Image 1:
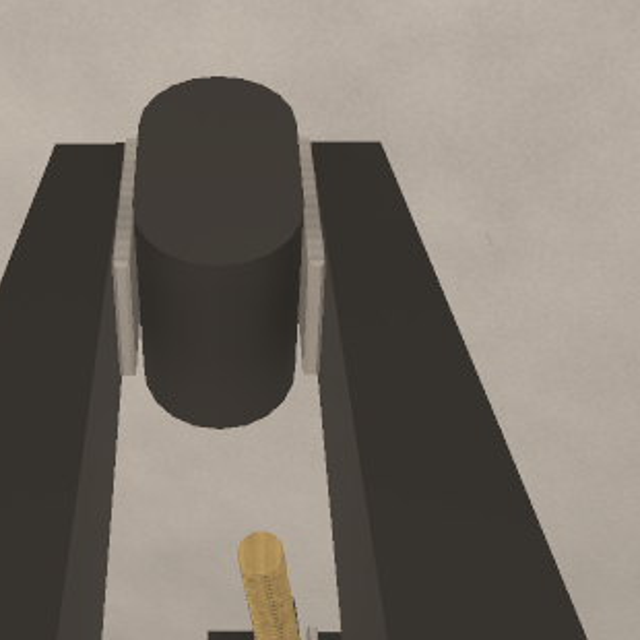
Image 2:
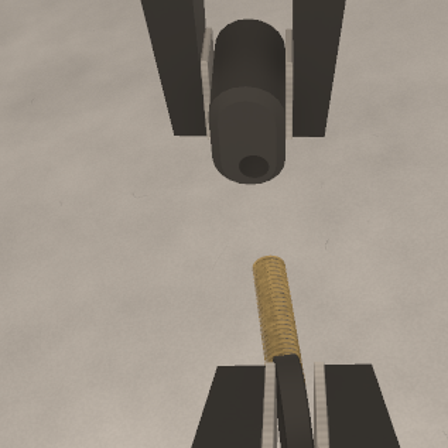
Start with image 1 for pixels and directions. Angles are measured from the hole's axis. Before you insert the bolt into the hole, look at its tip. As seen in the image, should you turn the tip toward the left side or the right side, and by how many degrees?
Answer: The right side, 7 degrees

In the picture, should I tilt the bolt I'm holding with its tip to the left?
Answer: No

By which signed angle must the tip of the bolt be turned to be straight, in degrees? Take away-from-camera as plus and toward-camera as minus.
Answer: -2°

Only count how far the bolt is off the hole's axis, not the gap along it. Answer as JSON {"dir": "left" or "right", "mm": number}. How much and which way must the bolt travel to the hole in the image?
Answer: {"dir": "left", "mm": 4.2}

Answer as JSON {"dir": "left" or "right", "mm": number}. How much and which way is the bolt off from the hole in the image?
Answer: {"dir": "right", "mm": 4.2}

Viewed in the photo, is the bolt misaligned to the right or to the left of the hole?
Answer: Right

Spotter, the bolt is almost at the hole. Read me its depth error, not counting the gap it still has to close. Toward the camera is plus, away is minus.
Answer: +10.2 mm

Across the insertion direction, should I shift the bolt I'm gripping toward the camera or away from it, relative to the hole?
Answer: I should shift it away from the camera.

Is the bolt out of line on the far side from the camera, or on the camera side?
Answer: On the camera side, 10.2 mm.
